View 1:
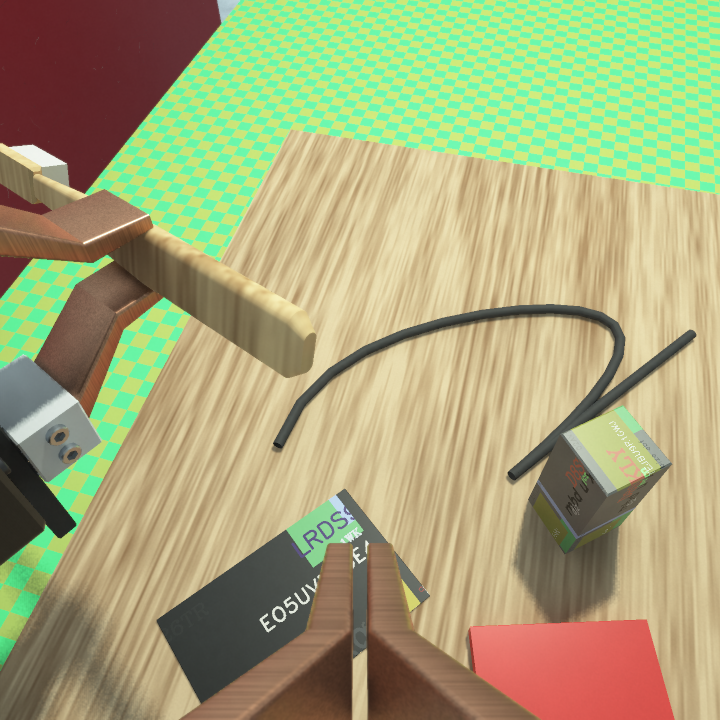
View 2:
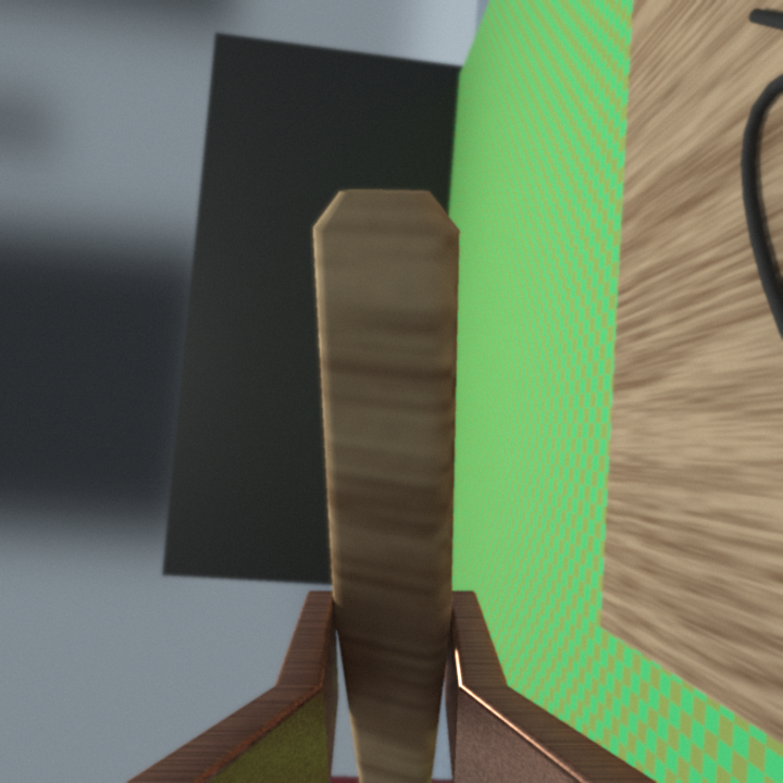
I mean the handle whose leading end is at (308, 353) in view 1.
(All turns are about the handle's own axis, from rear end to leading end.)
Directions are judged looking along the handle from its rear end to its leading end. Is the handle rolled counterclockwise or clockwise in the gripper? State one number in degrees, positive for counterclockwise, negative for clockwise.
19.0
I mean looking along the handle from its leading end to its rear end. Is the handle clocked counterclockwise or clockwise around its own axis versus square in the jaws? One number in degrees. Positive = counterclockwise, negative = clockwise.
-19.0
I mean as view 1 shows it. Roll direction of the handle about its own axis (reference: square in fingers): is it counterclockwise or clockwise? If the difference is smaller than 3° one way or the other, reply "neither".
clockwise
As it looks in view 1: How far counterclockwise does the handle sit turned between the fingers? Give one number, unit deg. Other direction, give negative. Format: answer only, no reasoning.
-19.0
